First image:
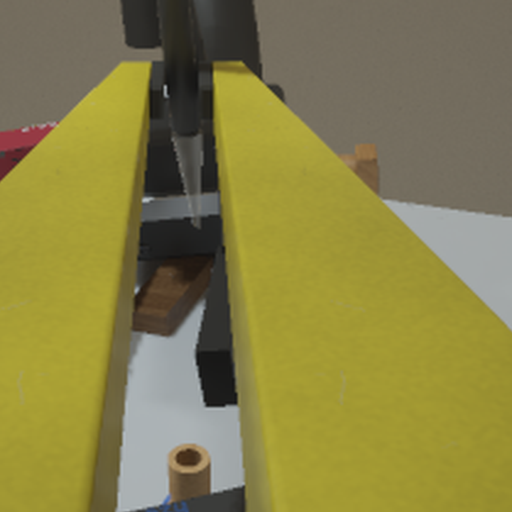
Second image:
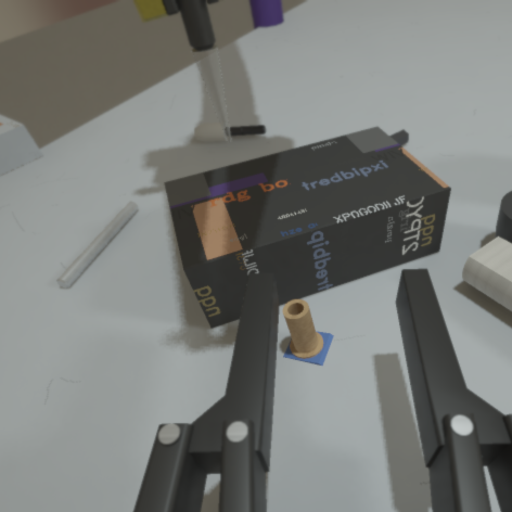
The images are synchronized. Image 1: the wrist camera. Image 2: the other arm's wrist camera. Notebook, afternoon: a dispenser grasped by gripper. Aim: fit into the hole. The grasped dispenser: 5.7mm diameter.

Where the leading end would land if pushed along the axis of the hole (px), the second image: [286, 311]
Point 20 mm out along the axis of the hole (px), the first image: [185, 397]
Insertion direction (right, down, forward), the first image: [0.03, 0.95, 0.31]
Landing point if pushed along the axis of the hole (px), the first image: [203, 457]
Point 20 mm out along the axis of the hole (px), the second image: [283, 268]
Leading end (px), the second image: [229, 141]
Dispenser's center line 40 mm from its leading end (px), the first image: [176, 28]
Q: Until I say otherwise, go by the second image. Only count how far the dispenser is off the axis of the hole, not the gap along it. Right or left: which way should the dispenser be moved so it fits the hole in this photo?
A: right
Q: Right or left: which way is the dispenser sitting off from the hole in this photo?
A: left
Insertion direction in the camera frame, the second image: [0.16, 0.66, 0.73]
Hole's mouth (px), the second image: [295, 308]
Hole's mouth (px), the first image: [188, 458]
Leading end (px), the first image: [196, 226]
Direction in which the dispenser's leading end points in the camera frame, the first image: [0.10, 0.95, 0.31]
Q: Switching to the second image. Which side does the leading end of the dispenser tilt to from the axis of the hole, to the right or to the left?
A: Left
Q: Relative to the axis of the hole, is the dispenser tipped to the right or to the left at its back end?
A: Right
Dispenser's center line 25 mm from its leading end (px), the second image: [196, 20]
